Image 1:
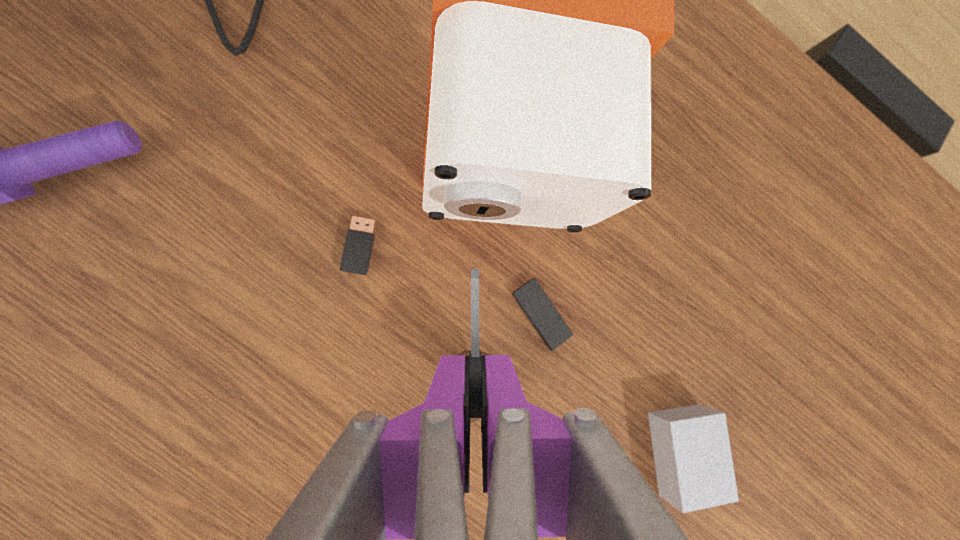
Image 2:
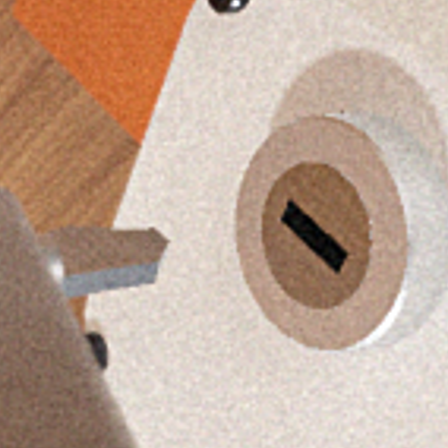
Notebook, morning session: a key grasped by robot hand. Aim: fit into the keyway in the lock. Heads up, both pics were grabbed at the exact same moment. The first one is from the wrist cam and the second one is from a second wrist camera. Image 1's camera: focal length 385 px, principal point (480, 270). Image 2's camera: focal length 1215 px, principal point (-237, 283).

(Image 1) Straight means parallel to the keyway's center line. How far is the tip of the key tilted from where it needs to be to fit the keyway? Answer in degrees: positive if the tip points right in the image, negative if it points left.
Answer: -3°
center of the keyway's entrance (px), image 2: (313, 235)
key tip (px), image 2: (160, 244)
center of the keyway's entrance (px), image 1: (482, 210)
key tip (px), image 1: (474, 269)
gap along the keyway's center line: 1.9 cm
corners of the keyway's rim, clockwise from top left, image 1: (480, 206), (489, 206), (484, 214), (475, 213)
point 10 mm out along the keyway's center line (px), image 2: (230, 246)

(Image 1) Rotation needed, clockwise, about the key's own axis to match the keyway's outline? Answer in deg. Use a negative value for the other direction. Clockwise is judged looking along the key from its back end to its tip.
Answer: 9
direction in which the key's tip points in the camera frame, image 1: [-0.01, -1.00, 0.07]
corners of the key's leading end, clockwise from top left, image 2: (154, 227), (170, 240), (165, 262), (150, 248)
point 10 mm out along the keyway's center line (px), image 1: (480, 242)

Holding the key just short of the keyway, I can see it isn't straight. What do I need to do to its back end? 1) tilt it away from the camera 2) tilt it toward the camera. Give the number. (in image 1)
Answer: 2
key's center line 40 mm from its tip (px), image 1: (475, 403)
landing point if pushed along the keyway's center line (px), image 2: (318, 224)
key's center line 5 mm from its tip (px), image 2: (112, 252)
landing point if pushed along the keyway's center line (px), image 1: (478, 210)

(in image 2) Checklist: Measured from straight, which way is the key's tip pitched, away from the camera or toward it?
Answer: The tip is pitched 4° toward the camera.

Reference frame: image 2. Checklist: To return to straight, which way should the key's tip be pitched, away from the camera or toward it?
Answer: The tip should be pitched 4° away from the camera.
